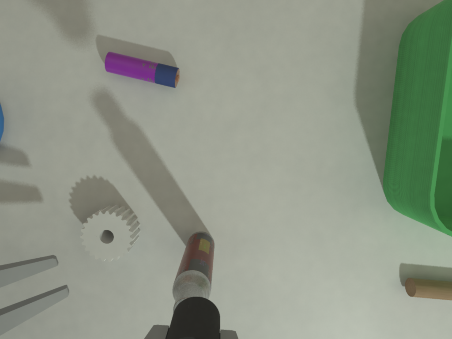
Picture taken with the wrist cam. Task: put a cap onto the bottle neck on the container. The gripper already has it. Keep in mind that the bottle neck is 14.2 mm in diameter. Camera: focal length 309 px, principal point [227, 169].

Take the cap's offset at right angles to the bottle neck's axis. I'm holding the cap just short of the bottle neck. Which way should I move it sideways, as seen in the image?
Left.
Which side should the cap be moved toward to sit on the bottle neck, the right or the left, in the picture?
left
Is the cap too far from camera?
No
